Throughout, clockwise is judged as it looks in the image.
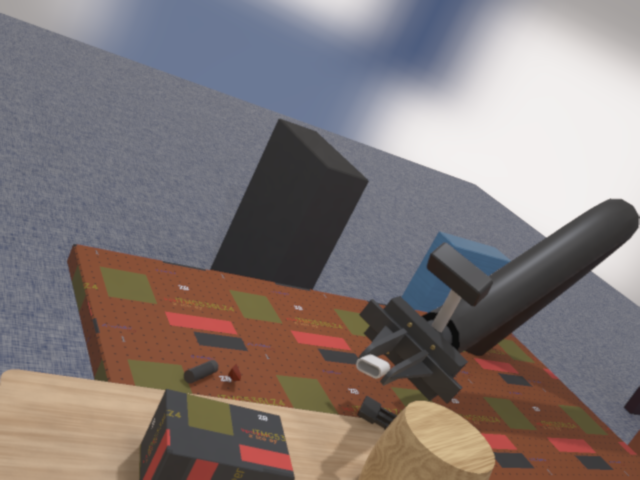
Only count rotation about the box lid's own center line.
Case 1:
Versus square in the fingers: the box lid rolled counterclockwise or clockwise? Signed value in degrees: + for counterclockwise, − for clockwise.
21
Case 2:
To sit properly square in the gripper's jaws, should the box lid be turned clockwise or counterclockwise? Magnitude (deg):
clockwise, 21°
